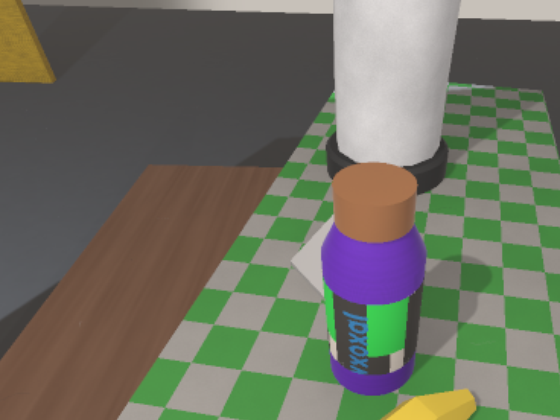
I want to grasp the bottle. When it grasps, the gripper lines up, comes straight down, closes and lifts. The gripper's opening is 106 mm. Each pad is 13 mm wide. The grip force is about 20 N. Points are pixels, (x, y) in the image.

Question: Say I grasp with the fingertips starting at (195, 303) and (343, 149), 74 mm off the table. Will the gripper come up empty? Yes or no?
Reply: Yes
